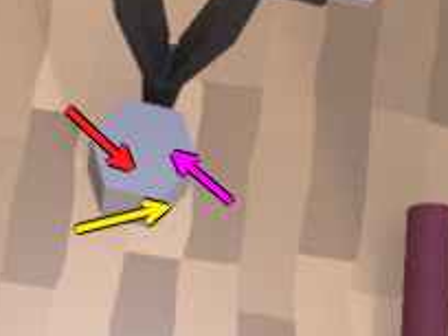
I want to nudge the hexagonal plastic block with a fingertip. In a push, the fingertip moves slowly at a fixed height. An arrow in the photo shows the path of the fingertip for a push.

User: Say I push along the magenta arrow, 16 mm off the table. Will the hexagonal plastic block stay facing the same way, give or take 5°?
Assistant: No.
